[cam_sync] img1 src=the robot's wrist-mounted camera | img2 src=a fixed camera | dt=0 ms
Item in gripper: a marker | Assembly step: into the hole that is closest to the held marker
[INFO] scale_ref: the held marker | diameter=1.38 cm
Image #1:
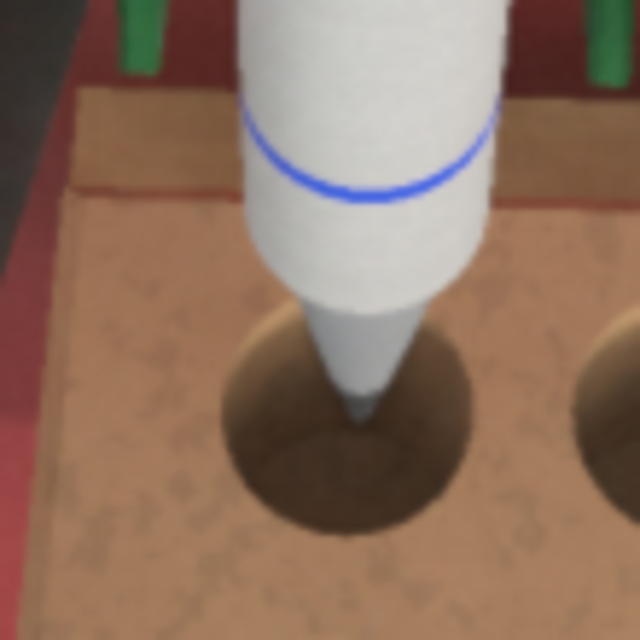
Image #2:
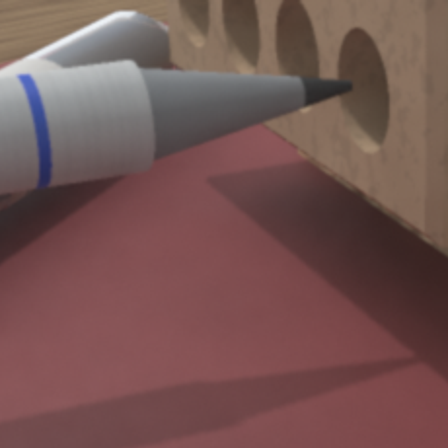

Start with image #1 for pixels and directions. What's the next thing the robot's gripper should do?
It's lined up and straight, so slide it straight in.
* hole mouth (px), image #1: (347, 408)
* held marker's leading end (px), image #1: (359, 410)
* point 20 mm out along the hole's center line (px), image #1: (349, 267)
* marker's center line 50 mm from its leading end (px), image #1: (372, 9)
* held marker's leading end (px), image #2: (350, 85)
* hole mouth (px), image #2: (362, 90)
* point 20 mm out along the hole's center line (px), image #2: (220, 112)
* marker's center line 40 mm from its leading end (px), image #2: (55, 128)
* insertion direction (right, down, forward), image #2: [0.92, -0.22, 0.32]
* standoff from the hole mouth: 1.4 mm
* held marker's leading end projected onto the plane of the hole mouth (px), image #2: (360, 84)
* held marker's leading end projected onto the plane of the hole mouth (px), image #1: (359, 419)
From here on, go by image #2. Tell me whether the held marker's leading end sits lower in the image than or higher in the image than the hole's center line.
higher
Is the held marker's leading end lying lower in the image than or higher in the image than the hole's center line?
higher
